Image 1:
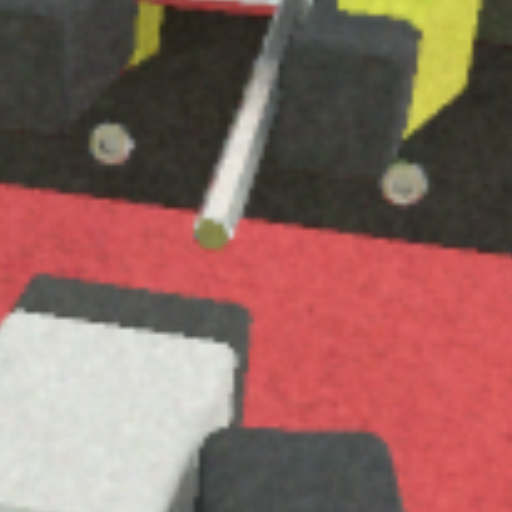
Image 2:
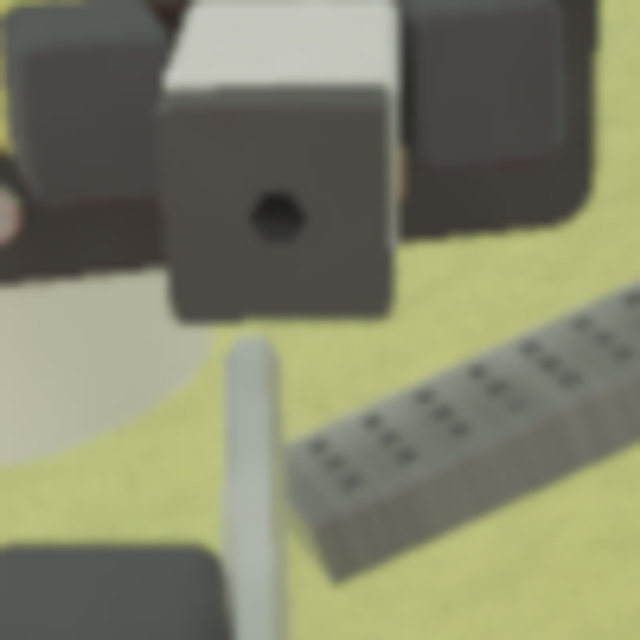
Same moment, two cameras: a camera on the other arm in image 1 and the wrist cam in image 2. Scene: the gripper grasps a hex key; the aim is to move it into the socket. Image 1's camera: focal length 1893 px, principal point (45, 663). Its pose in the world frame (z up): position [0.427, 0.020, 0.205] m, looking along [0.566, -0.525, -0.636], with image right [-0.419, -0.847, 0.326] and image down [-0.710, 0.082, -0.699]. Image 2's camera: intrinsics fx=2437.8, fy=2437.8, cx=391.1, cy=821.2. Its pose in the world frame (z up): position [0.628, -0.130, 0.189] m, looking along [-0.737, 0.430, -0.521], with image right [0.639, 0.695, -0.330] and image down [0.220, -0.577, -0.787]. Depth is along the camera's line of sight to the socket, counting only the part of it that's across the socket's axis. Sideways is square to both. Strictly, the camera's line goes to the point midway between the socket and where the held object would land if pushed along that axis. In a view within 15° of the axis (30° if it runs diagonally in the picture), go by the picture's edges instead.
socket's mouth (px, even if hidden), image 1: (134, 386)
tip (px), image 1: (212, 234)
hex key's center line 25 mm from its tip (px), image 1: (256, 111)
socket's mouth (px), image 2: (277, 217)
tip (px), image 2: (252, 356)
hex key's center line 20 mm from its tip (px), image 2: (254, 527)
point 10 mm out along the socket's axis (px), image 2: (268, 274)
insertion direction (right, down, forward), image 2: [0.01, -0.54, 0.84]
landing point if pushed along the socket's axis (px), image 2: (275, 217)
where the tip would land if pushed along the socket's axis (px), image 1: (136, 386)
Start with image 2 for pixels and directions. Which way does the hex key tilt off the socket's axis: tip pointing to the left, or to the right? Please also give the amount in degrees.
4 degrees left
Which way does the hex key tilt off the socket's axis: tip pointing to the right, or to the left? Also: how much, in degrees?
4 degrees left
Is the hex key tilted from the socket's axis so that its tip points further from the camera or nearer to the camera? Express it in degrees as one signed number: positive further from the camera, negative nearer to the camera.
-1
